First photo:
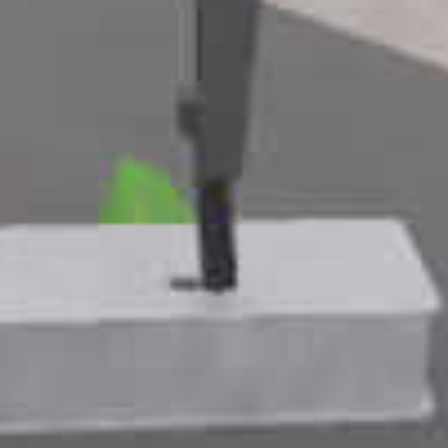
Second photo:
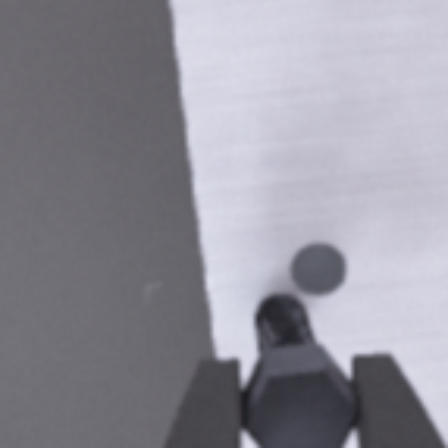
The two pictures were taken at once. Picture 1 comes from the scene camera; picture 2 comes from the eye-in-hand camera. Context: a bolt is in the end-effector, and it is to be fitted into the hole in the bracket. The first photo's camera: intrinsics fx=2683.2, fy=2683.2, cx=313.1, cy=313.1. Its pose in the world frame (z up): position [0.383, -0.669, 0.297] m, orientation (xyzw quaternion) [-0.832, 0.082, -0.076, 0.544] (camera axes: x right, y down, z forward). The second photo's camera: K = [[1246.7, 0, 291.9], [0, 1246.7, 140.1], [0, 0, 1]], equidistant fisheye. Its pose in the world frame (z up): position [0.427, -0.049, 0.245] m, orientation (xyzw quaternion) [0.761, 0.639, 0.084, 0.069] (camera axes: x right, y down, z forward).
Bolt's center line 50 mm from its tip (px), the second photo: (300, 414)
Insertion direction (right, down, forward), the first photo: [-0.04, 0.92, 0.40]

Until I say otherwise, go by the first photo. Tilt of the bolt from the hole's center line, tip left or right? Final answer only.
Right

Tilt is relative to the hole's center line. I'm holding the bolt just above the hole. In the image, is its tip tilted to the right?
Yes
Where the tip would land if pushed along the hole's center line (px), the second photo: (280, 313)
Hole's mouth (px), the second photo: (318, 269)
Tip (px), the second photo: (280, 318)
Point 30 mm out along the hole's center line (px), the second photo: (330, 329)
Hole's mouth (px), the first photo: (186, 283)
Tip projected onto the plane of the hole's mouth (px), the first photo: (219, 294)
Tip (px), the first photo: (219, 286)

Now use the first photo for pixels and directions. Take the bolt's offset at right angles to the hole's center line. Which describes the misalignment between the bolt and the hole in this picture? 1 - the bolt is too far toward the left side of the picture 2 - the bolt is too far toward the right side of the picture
2

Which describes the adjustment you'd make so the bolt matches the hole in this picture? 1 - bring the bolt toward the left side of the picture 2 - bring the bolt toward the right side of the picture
1
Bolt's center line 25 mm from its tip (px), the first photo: (213, 192)

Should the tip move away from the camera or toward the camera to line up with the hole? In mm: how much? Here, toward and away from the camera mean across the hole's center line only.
Away, 6.8 mm

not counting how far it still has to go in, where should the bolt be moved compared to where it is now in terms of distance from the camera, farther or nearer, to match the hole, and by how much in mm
farther, 6.8 mm
